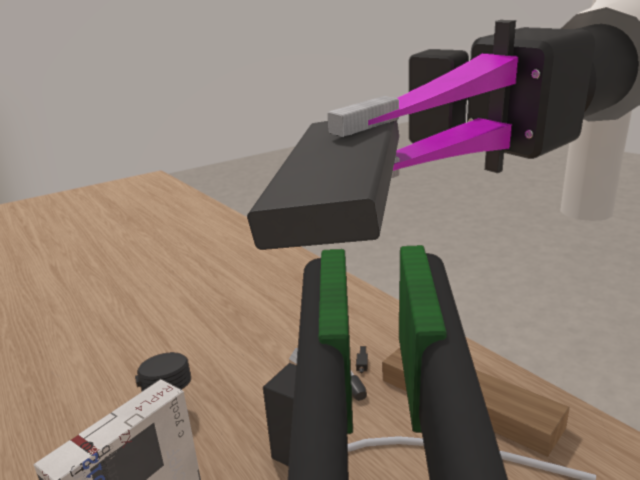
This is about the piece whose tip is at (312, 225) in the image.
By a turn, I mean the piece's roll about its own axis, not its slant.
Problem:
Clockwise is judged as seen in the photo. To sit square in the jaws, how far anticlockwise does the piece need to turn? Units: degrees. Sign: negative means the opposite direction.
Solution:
-7

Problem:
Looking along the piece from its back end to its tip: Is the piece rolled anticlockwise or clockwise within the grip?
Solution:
clockwise

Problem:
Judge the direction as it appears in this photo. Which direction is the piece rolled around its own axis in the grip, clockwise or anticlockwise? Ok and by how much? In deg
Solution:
anticlockwise, 7°

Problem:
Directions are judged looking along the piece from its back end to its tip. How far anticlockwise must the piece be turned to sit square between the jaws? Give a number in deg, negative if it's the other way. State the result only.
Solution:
7
